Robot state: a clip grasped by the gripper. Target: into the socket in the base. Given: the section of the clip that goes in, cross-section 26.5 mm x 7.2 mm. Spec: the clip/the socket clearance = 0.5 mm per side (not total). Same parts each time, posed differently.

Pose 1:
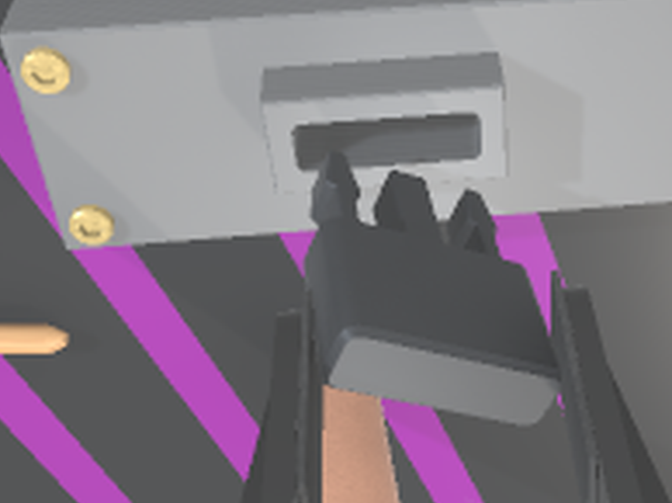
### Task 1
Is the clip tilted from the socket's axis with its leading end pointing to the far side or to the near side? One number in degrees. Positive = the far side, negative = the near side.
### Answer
-1
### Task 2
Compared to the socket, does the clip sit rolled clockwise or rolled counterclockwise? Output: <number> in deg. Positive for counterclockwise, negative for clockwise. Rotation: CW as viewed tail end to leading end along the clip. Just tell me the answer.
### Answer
-28
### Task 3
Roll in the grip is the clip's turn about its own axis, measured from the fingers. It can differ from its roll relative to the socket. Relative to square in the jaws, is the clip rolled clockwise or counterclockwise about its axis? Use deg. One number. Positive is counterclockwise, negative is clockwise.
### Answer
-28
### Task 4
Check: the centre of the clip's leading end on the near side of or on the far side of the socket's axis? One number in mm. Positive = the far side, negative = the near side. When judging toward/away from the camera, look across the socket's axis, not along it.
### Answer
3.9
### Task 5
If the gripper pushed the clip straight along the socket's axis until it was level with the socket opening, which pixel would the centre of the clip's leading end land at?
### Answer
[396, 164]

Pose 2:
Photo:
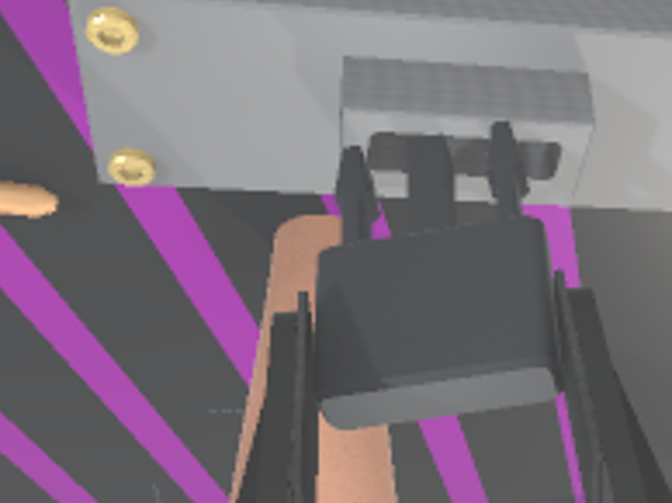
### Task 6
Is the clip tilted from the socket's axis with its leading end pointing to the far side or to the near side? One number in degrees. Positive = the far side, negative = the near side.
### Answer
0
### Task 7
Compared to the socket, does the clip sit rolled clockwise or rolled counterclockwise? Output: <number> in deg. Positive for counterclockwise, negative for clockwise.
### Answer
19
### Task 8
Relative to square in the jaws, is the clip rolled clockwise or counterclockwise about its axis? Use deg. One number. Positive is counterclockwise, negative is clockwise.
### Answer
10
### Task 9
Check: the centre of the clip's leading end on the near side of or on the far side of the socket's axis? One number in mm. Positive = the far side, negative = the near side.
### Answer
-2.0
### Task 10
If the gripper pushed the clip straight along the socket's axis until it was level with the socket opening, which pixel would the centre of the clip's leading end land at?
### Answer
[430, 148]

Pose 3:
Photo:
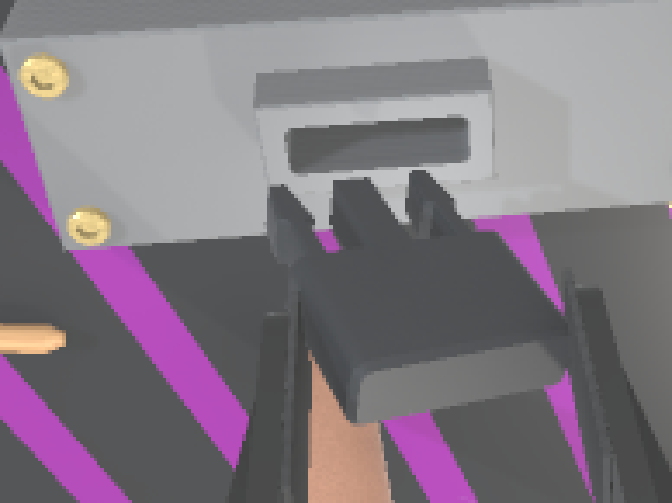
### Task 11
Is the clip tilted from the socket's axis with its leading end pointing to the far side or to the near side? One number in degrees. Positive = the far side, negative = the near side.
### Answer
-1
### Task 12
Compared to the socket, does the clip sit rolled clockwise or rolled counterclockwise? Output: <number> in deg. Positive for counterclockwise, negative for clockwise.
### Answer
-12
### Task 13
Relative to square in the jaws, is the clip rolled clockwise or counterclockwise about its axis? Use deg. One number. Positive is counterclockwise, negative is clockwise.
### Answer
-12
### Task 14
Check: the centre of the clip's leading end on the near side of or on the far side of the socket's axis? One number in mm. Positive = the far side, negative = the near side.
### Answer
1.1
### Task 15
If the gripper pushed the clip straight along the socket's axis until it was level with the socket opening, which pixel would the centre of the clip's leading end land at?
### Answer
[347, 151]

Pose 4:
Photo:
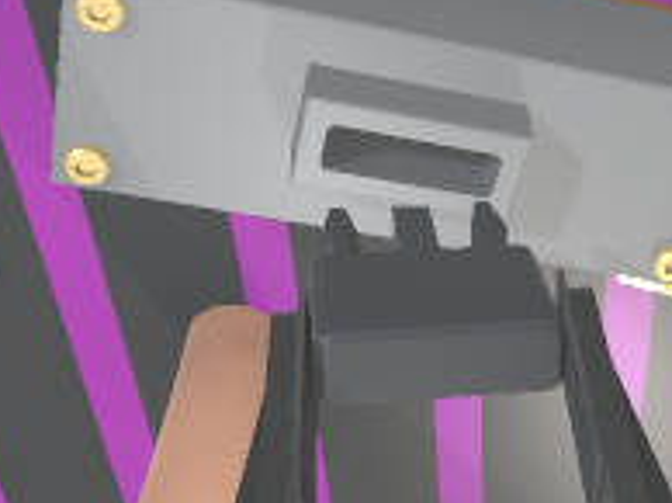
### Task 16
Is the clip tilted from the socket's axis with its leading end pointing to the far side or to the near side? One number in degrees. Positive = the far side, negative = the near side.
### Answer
11
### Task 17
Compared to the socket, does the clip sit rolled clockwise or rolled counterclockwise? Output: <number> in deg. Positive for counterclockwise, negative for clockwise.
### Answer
13
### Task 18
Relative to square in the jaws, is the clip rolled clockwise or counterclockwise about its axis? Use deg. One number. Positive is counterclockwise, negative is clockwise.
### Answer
-4
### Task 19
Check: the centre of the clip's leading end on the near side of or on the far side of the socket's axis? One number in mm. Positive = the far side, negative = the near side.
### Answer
2.8
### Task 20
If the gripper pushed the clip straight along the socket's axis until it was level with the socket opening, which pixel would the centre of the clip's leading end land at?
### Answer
[406, 178]

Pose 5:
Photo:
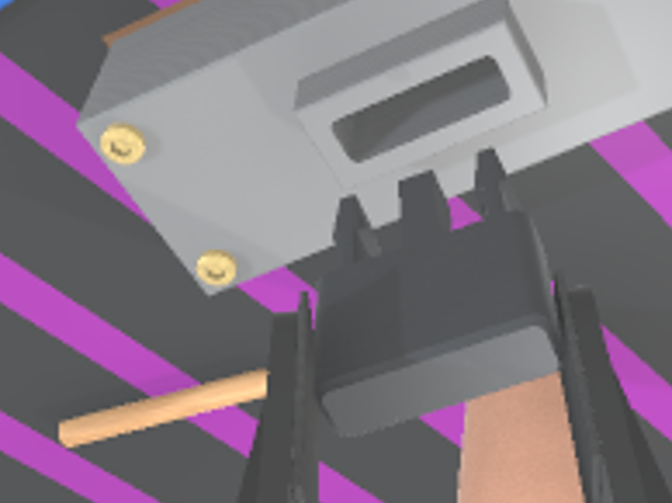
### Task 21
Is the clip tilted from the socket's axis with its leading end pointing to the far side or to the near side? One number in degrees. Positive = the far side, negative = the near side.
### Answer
-1
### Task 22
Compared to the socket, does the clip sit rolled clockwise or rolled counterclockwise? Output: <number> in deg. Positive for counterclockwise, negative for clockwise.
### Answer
-6
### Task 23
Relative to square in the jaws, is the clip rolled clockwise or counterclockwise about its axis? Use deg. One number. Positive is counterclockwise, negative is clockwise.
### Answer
17
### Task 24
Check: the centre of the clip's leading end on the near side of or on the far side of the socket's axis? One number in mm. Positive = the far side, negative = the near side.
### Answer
5.9
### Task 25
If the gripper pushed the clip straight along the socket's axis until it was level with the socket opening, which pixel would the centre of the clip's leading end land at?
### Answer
[425, 145]

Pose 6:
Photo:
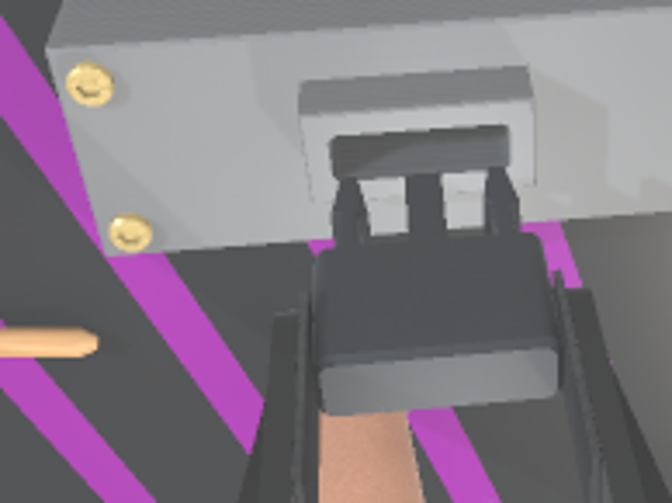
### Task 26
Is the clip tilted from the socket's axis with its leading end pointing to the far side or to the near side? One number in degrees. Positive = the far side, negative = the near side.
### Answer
0
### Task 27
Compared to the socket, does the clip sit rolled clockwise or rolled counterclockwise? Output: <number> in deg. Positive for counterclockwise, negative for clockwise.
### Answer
0
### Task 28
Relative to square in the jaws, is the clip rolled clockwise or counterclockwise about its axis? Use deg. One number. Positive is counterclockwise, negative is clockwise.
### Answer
0
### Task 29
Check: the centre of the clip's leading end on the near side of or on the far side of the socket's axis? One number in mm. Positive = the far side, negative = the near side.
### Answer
0.0
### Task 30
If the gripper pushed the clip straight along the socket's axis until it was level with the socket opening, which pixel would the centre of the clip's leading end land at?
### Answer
[420, 153]

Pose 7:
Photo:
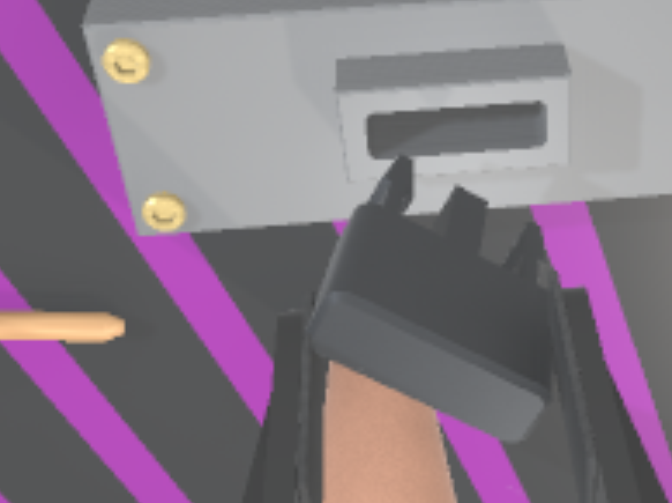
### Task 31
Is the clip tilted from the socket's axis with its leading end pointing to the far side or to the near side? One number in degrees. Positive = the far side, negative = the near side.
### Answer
7
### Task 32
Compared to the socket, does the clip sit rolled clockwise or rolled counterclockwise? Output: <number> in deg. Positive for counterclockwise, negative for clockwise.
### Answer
-31
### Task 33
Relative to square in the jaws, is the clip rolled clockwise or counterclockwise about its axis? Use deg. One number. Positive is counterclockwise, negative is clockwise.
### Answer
-31
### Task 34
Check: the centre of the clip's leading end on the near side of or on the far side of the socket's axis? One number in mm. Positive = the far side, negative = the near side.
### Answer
5.8
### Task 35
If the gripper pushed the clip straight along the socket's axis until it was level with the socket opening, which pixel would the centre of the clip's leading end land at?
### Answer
[455, 163]

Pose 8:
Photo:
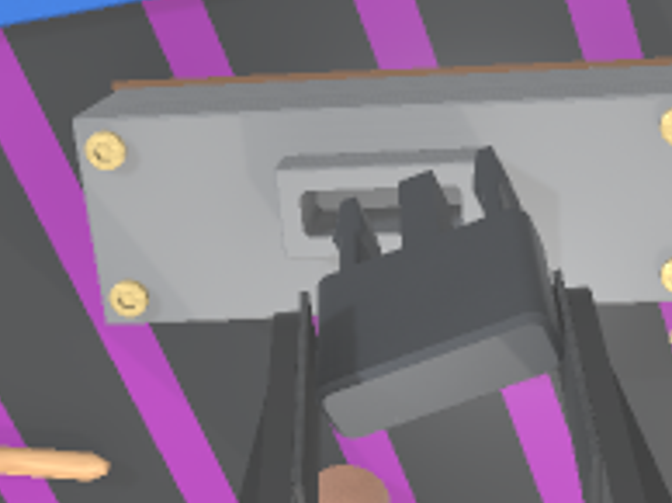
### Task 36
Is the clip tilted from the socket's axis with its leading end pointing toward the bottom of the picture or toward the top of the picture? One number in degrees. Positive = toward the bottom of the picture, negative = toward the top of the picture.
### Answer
-19
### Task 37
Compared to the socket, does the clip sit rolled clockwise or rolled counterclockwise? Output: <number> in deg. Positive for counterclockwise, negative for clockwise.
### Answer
19
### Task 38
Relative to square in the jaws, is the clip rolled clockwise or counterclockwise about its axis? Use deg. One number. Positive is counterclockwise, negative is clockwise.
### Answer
19
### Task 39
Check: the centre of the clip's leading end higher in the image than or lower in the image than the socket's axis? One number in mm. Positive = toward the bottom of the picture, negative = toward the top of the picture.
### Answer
-11.0
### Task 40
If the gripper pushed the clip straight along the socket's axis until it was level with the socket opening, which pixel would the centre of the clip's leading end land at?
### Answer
[435, 147]
